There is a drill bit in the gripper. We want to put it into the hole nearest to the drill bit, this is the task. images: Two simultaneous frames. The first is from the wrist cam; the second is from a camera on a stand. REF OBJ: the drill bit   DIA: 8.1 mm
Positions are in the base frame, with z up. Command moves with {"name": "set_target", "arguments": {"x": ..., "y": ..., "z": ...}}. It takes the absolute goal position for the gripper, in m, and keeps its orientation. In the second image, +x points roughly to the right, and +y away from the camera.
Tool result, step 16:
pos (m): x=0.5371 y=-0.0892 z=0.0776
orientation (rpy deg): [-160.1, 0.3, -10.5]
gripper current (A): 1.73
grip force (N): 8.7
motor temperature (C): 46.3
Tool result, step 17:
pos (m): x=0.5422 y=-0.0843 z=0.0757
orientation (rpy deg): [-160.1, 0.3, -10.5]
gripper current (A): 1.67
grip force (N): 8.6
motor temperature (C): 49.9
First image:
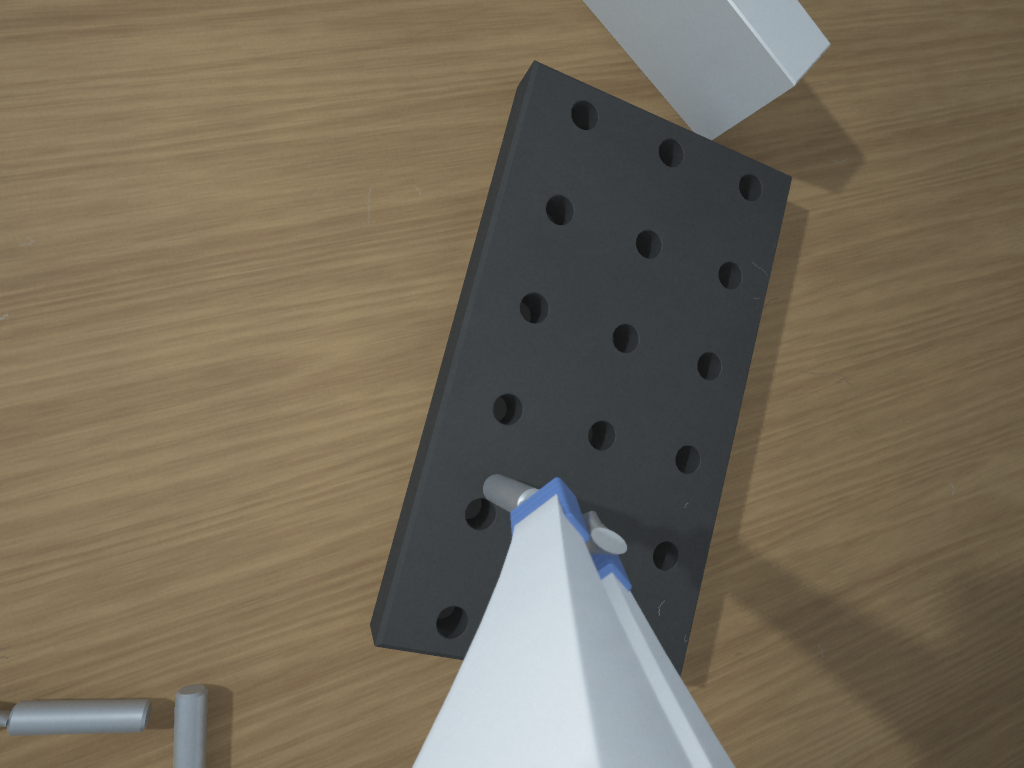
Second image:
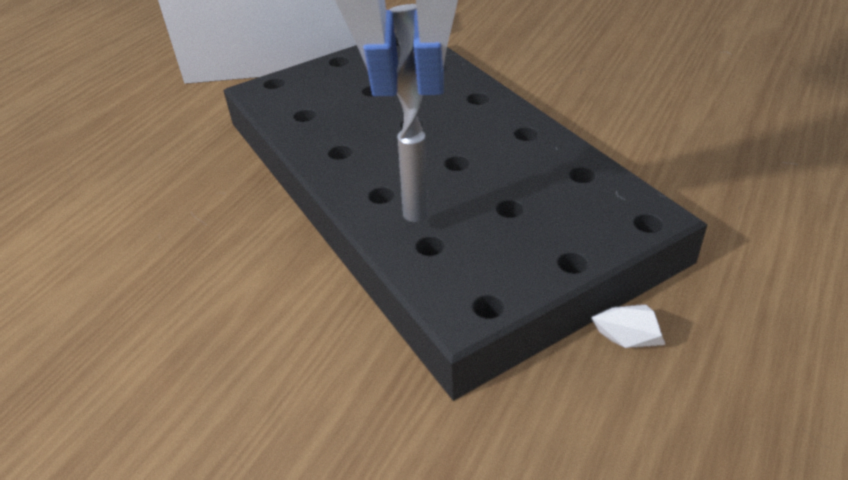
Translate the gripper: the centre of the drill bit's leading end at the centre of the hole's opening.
{"name": "set_target", "arguments": {"x": 0.5453, "y": -0.0926, "z": 0.0694}}
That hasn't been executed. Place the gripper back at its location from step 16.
{"name": "set_target", "arguments": {"x": 0.5371, "y": -0.0892, "z": 0.0776}}
